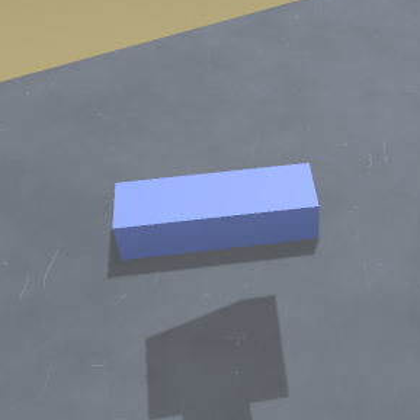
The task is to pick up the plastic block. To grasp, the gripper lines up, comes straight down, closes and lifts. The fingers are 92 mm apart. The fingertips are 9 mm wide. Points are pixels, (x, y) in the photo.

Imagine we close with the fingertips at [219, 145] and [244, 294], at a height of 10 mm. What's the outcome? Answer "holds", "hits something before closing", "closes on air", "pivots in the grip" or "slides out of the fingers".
holds
